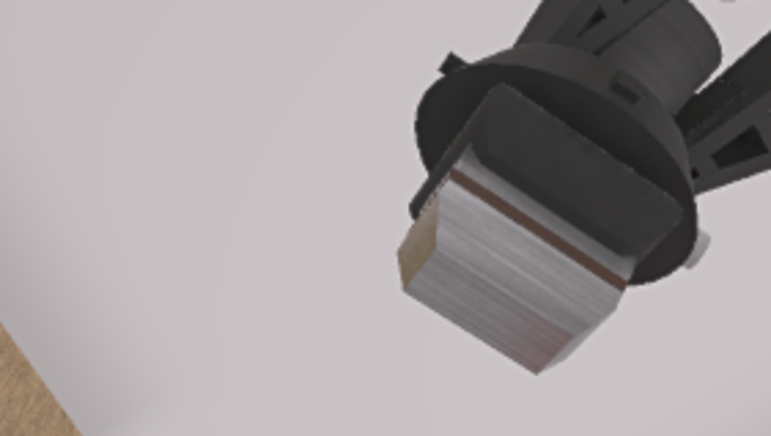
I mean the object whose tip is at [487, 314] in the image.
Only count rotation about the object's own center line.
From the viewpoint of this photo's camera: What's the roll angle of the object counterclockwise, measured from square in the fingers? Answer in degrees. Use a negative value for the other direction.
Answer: 30

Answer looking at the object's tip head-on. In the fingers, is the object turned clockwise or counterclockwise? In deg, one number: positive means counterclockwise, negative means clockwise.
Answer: 30

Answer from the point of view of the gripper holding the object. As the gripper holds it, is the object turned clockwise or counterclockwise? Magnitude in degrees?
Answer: clockwise, 30 degrees

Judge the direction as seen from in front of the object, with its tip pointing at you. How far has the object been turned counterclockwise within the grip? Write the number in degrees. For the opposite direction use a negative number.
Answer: 30
